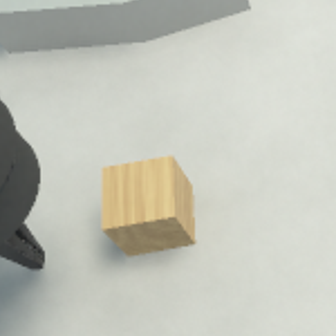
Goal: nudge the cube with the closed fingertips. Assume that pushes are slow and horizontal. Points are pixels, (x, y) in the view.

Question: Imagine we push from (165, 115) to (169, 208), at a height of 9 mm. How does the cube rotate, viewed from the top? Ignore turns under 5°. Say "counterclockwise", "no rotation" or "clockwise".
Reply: clockwise
